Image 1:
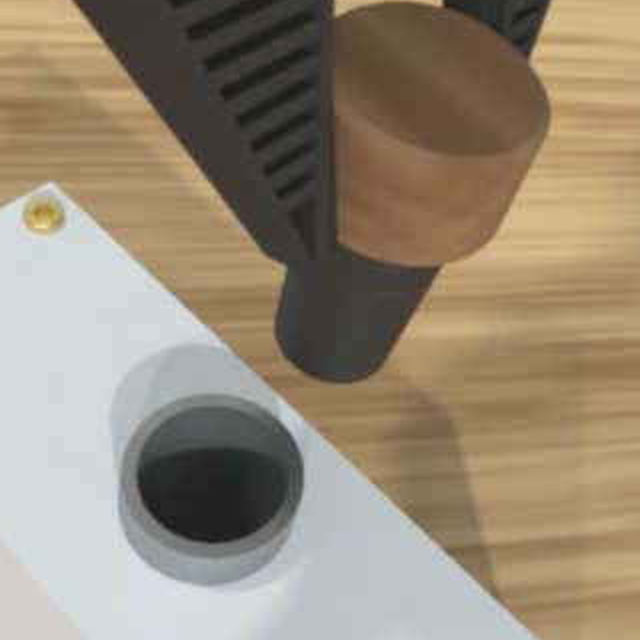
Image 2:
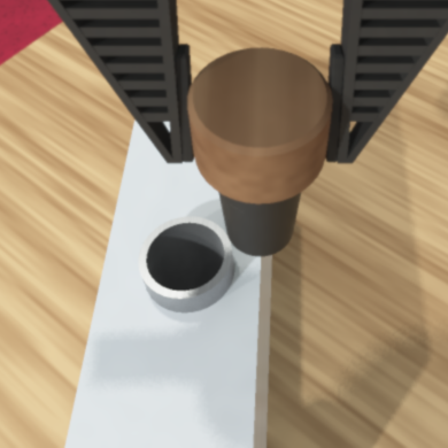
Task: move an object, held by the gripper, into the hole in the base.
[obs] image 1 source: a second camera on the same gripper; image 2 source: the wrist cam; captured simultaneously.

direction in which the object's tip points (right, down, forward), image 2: [0.00, 0.61, 0.79]
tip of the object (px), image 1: (332, 333)
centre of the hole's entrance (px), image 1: (214, 471)

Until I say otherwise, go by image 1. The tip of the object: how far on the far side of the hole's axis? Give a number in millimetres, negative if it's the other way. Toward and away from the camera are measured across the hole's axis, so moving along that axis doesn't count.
15

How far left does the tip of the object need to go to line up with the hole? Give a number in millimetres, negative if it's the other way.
10

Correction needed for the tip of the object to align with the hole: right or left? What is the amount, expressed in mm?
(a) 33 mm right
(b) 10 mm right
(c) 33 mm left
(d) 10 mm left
d
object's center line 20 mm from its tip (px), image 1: (374, 230)
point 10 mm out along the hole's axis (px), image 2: (178, 232)
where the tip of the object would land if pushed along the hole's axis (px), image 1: (317, 386)
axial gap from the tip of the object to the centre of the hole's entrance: 12 mm
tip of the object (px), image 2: (259, 226)

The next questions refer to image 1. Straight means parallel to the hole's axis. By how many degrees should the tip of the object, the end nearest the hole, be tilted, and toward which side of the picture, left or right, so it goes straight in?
4.0° to the right

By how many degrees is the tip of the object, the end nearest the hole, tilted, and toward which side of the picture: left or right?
4.0° to the left
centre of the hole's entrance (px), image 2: (185, 255)
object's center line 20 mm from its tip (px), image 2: (259, 175)
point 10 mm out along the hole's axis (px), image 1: (222, 428)
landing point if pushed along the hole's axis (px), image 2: (262, 254)
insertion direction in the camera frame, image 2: [0.06, 0.65, 0.76]

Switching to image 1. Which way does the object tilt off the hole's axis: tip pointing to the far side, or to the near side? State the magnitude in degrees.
1.4° to the near side

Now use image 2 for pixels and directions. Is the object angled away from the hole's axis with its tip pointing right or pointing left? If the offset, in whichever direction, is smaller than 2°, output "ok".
left

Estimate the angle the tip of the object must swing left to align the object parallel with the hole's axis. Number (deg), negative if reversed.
-2.7
